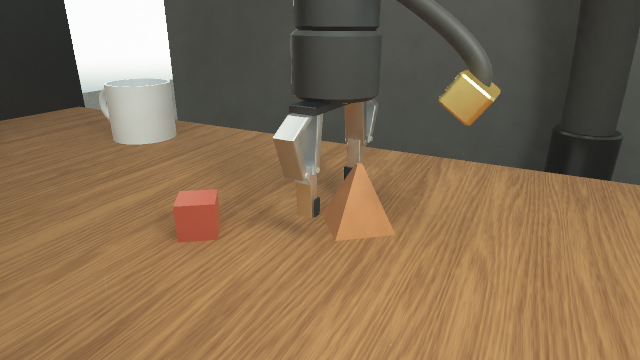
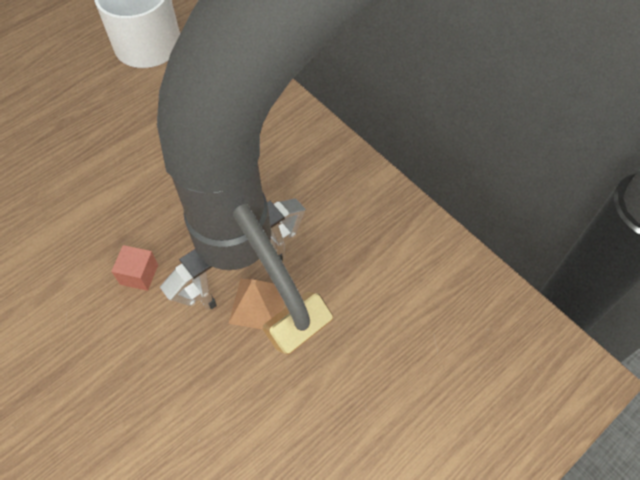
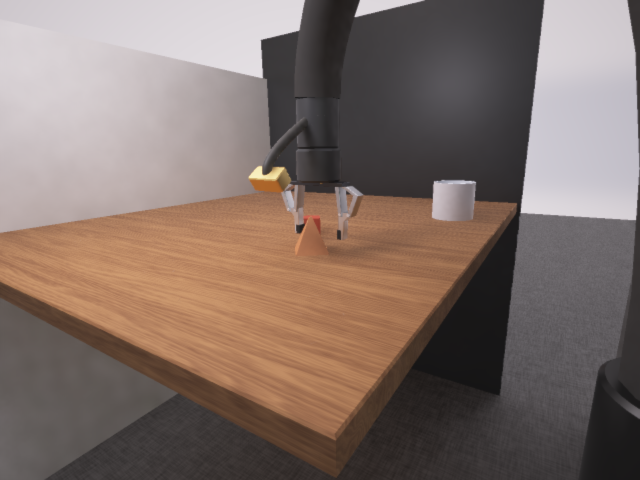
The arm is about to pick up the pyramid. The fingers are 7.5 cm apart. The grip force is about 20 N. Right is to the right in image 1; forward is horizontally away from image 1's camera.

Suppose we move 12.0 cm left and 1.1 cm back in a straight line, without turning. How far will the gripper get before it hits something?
About 6.5 cm
